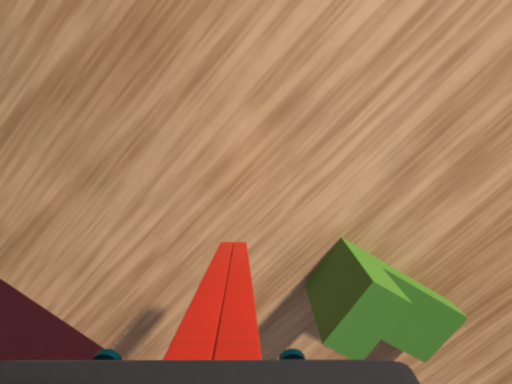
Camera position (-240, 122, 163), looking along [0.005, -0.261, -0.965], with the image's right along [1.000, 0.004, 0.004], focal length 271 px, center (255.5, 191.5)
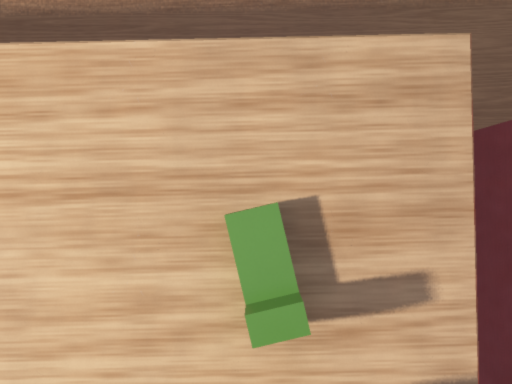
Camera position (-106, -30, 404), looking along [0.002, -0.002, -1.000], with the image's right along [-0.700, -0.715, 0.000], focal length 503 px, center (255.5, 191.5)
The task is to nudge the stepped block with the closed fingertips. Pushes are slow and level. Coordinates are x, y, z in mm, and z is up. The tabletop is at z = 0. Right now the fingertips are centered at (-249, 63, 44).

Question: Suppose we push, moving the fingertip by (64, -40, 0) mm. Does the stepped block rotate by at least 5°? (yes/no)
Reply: no

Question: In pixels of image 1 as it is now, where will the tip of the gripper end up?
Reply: (358, 316)

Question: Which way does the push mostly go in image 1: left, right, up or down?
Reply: right

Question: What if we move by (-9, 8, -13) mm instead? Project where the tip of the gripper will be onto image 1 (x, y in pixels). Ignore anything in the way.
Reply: (219, 220)

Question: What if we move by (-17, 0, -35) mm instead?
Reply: (210, 219)

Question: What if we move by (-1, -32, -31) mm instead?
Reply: (236, 269)

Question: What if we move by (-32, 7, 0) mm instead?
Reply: (166, 232)
